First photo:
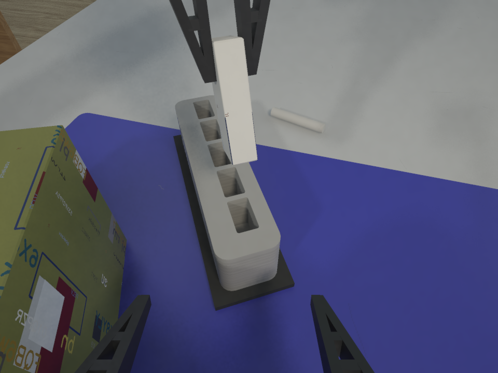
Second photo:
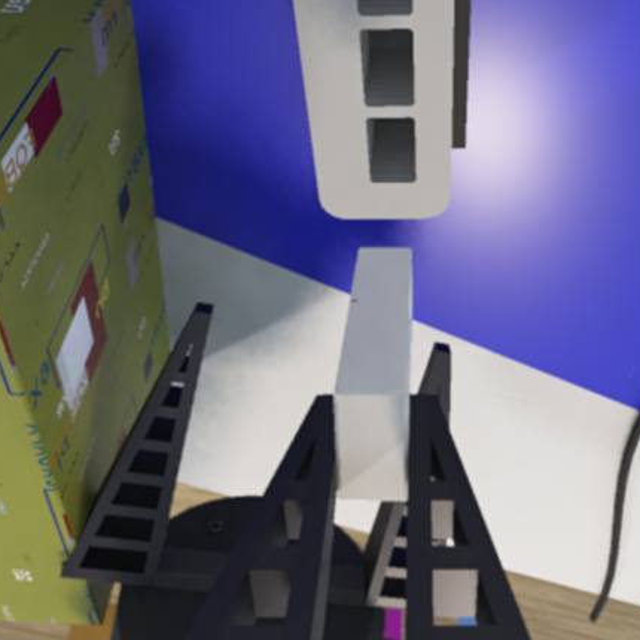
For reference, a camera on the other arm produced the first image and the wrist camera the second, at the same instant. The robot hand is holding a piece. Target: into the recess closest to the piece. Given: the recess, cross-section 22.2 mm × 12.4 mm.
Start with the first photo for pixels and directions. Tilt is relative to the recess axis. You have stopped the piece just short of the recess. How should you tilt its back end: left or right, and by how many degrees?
Right, 5°

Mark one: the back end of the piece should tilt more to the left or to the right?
right

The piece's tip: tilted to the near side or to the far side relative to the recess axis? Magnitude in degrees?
Near side, 20 degrees

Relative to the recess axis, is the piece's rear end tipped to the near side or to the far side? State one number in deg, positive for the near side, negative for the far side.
-20

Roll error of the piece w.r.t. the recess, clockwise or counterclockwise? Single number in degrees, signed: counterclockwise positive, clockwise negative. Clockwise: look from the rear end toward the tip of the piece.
-1

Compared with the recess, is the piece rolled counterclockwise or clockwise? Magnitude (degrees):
Clockwise, 1 degree
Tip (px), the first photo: [239, 154]
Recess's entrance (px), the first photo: [242, 214]
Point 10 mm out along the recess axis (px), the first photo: [242, 203]
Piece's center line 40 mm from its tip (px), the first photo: [225, 59]
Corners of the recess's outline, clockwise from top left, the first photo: [226, 202], [247, 196], [259, 227], [237, 233]
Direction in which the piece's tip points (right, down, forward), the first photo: [0.12, 0.87, 0.48]
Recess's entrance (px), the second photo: [391, 151]
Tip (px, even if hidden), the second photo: [385, 291]
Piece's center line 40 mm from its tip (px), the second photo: [374, 416]
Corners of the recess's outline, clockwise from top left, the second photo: [365, 117], [415, 117], [416, 182], [370, 183]
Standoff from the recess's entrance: 45.3 mm
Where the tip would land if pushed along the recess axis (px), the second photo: [391, 151]
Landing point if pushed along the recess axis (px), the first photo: [242, 214]
